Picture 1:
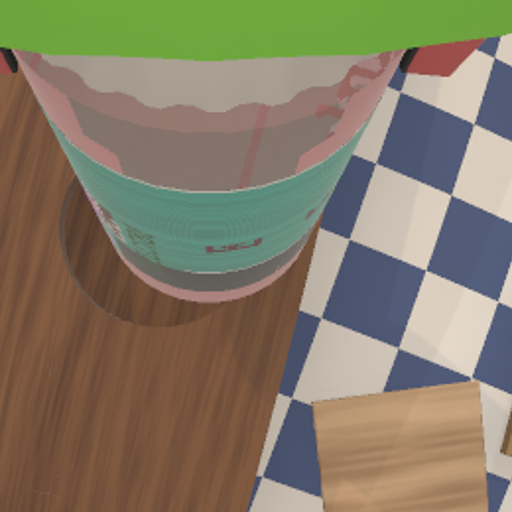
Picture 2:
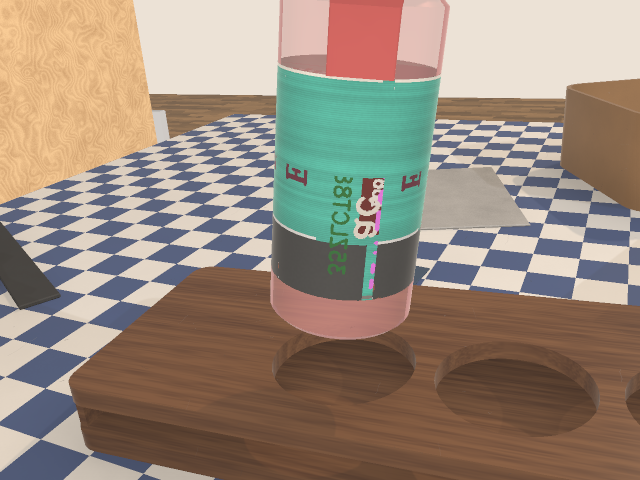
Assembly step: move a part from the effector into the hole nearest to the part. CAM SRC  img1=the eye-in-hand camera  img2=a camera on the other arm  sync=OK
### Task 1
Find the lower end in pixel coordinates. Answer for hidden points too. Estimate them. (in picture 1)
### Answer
(208, 202)
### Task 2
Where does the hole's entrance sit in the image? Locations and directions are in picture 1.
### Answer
(159, 226)
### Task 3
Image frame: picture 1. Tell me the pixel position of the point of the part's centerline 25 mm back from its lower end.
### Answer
(208, 160)
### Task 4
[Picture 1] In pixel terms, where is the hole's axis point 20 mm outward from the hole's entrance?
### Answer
(153, 213)
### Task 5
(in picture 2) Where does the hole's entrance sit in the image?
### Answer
(343, 360)
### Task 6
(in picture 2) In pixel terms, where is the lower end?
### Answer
(339, 305)
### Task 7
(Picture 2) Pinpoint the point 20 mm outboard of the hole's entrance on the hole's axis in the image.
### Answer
(340, 309)
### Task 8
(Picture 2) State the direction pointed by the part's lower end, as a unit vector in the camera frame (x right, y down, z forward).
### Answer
[-0.06, 0.92, 0.39]
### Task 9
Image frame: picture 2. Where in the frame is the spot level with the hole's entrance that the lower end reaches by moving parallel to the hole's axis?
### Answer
(344, 380)
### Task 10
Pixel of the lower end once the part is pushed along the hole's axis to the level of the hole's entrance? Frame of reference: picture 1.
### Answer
(208, 222)
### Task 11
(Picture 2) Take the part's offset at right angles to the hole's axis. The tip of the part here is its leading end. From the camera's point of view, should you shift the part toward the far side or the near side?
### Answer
The far side
